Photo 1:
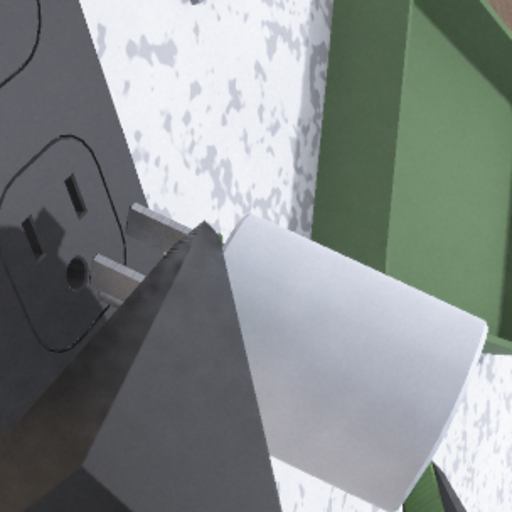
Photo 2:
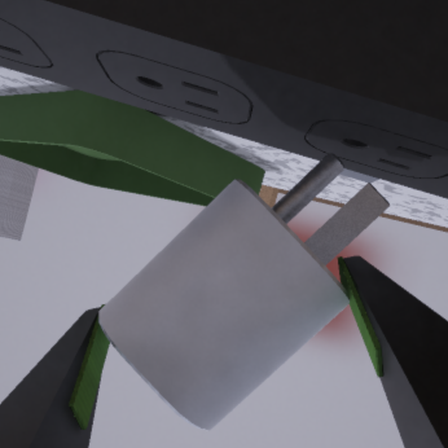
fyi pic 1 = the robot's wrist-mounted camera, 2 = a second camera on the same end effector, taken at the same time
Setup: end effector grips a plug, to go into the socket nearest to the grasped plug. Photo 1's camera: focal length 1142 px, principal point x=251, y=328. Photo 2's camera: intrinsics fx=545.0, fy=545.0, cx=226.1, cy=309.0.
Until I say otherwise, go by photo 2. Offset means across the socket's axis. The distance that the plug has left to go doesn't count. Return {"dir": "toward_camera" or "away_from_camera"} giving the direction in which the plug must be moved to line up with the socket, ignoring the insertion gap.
{"dir": "away_from_camera"}
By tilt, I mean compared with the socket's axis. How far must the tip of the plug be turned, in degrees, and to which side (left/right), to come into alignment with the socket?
30 degrees, left
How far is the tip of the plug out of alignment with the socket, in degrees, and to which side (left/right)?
30 degrees, right
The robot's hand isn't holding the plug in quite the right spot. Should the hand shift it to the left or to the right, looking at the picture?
It should shift it to the right.
